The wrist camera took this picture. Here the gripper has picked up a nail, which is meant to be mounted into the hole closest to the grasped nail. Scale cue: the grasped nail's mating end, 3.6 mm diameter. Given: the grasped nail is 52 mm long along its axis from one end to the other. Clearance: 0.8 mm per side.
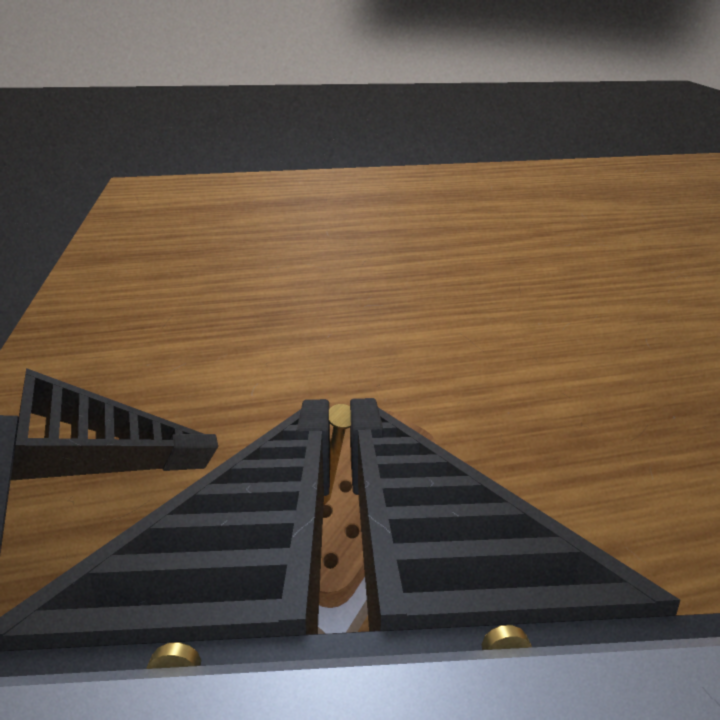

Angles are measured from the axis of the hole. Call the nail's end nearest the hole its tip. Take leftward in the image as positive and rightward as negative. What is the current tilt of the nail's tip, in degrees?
8°
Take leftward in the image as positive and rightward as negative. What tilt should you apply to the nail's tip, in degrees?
-8°
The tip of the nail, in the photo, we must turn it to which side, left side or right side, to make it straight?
right
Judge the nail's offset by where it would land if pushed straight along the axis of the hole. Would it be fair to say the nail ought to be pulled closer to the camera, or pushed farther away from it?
pushed
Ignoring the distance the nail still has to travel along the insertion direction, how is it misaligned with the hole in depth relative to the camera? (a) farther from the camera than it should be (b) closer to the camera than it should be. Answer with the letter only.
b
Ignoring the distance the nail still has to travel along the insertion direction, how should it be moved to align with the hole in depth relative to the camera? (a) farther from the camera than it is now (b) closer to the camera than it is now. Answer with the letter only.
a
